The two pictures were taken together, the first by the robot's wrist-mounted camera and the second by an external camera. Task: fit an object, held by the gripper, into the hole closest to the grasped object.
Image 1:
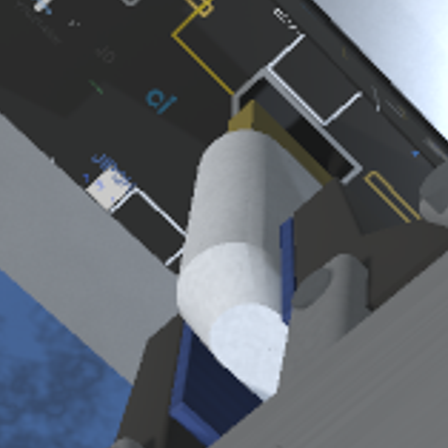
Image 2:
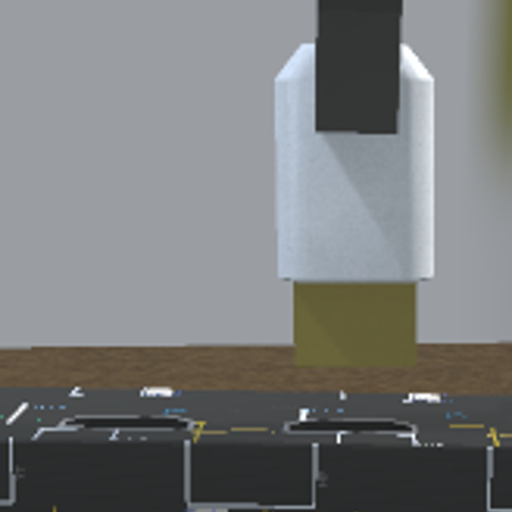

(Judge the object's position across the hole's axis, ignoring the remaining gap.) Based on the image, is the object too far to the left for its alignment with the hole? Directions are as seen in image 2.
No

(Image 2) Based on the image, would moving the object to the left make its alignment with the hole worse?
No

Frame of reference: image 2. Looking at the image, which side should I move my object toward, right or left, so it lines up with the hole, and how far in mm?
Left, 0.9 mm

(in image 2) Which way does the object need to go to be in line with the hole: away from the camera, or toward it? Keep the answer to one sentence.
It needs to go toward the camera.

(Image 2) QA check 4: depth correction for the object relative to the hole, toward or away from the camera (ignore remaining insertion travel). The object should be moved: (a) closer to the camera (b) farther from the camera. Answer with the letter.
a

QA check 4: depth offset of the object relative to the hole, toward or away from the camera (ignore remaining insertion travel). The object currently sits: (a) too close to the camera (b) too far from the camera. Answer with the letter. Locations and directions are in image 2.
b
